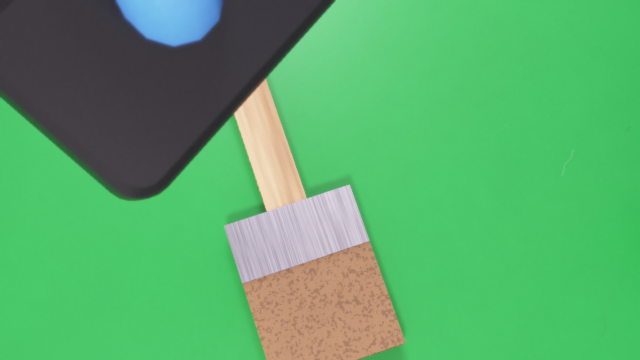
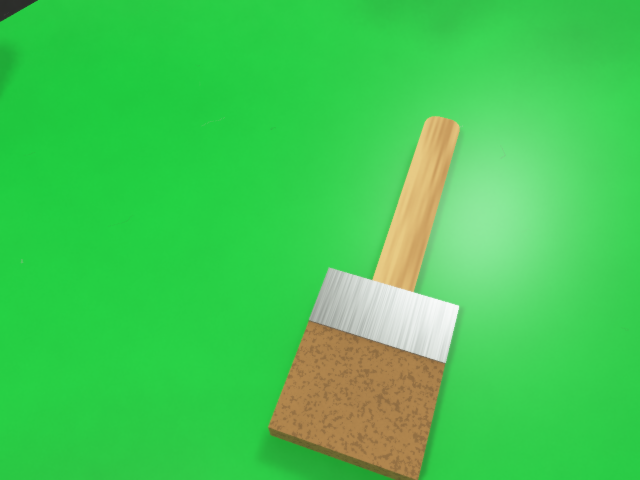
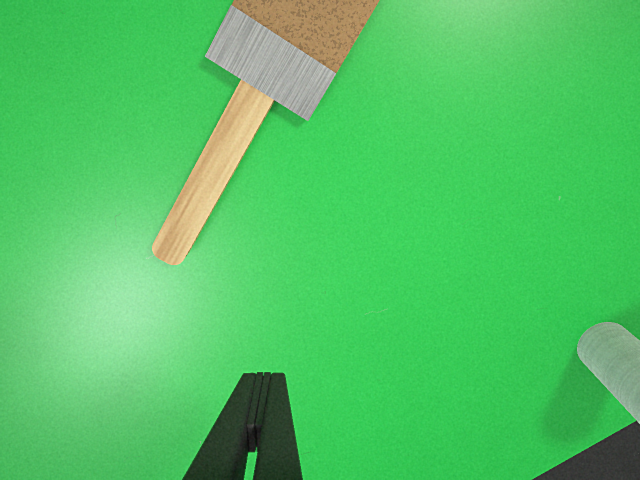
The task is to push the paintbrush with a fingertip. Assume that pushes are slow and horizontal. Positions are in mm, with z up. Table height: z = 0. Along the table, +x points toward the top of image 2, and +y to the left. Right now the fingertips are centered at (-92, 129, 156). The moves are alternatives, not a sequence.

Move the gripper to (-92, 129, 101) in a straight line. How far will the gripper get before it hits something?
All the way

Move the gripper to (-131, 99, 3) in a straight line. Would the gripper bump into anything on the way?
Yes

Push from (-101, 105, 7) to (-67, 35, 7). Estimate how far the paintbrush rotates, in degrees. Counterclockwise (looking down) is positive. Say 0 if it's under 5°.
-18
